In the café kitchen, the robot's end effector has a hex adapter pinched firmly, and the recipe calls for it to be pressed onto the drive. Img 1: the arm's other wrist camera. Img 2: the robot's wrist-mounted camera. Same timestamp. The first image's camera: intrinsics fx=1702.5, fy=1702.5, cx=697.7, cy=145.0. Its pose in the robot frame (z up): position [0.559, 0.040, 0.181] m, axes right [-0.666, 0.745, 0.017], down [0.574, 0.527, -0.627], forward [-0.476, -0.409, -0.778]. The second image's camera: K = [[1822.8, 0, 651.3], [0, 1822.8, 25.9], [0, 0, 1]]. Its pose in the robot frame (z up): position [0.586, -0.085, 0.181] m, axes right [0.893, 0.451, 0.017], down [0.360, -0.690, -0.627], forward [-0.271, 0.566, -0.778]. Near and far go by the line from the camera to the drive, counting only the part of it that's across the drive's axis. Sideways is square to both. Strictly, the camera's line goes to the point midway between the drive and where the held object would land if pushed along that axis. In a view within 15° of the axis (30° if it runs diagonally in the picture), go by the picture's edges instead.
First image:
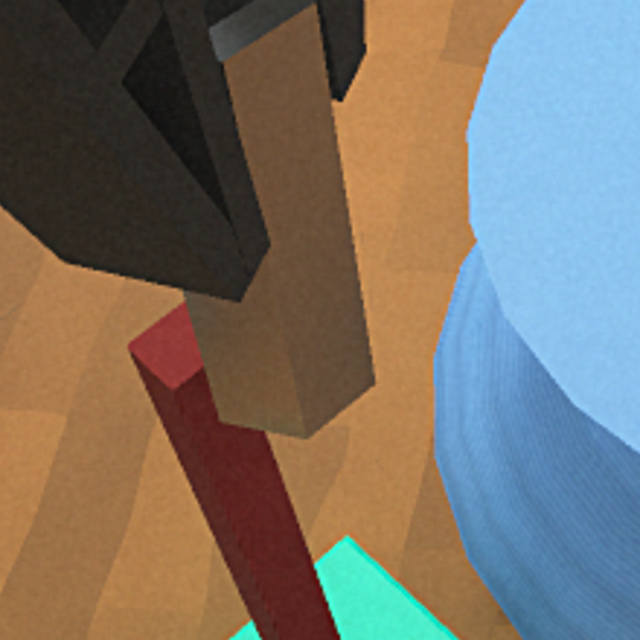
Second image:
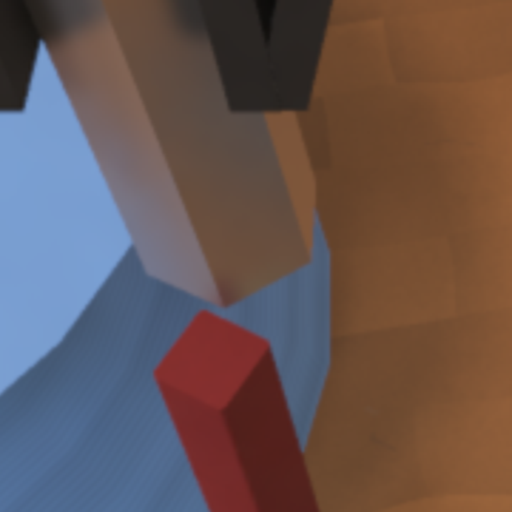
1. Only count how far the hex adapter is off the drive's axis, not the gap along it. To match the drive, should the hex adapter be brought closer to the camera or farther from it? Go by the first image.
Farther
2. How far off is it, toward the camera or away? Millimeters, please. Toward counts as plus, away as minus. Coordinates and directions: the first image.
+7.0 mm
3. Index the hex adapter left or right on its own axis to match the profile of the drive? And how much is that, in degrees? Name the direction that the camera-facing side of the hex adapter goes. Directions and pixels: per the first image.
0 degrees
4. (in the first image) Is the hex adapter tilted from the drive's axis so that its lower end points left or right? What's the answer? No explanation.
left
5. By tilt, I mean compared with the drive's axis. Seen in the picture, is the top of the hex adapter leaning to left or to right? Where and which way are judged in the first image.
right
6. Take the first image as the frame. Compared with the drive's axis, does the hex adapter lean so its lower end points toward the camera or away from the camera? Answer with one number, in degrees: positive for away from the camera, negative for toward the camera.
-1
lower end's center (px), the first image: (291, 368)
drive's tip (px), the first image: (179, 344)
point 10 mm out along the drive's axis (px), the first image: (151, 275)
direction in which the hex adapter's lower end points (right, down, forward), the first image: [-0.05, 0.66, 0.75]
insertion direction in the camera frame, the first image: [-0.02, 0.63, 0.78]
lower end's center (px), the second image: (233, 231)
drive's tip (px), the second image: (211, 358)
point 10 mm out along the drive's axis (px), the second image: (187, 288)
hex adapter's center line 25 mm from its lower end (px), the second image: (155, 19)
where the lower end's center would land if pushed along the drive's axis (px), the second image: (236, 239)
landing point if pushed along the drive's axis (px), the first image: (294, 376)
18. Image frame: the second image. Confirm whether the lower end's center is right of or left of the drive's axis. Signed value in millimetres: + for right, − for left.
4.4
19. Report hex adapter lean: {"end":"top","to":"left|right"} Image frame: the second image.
{"end":"top","to":"left"}
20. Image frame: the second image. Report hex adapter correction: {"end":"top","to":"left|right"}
{"end":"top","to":"right"}
